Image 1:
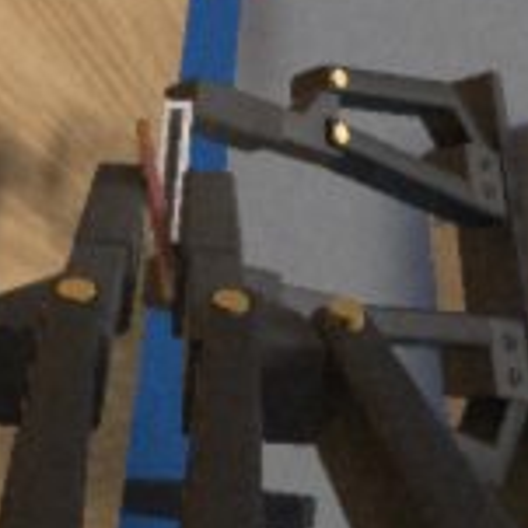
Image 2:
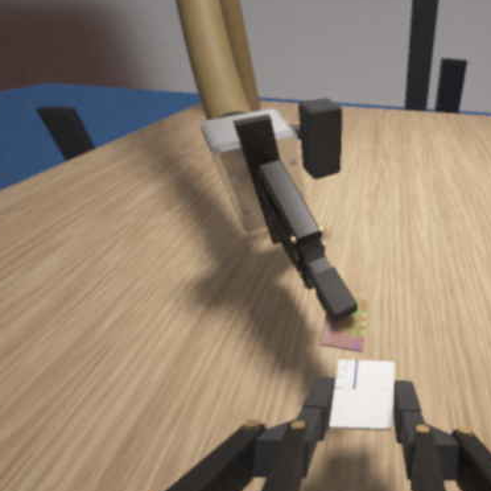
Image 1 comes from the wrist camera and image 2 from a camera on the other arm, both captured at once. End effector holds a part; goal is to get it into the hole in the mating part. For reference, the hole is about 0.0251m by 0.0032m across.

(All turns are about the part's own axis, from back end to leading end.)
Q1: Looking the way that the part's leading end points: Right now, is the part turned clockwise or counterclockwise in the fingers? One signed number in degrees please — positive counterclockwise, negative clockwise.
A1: +19

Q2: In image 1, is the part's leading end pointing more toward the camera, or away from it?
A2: away

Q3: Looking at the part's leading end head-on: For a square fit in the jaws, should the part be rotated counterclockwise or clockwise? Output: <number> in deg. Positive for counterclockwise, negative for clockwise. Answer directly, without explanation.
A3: +19
